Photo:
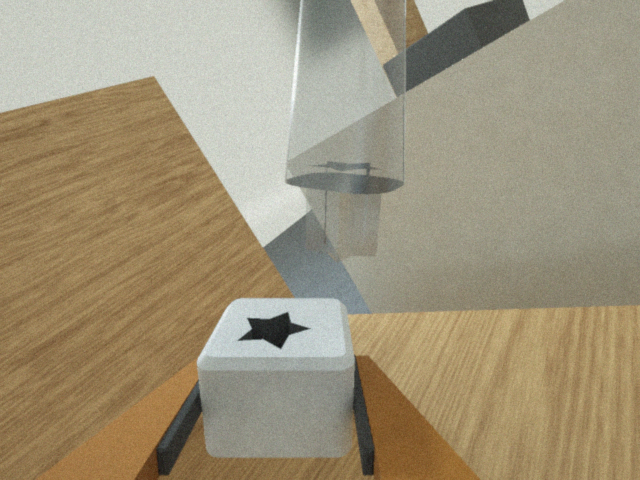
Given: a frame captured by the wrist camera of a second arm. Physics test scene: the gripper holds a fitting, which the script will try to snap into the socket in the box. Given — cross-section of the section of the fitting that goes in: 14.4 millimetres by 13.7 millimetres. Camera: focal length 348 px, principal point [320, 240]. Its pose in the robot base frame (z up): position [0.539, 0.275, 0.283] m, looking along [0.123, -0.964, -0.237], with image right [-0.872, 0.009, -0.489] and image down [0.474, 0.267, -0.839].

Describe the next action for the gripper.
Tilt the fitting's rear end 4.3° away from the viewer, pivoting on its tip. Roll it 28.0° anticlockwise, as seen from its rear end. Move the fitting 15.3 mm to the left and 3.0 mm away from the viewer. Then slide it straight in.

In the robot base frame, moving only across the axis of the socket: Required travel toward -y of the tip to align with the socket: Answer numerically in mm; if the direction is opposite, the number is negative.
2.4

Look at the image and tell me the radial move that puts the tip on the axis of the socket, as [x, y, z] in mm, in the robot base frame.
[13.4, -2.4, 7.5]

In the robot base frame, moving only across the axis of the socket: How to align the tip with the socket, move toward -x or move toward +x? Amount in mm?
+x, 13.4 mm

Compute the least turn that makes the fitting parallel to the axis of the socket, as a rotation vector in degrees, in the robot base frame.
[4, 1, 2]
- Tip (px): [341, 249]
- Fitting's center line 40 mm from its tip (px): [352, 30]
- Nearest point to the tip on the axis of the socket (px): [269, 246]
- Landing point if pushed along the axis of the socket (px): [340, 333]
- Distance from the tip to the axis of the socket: 15.5 mm
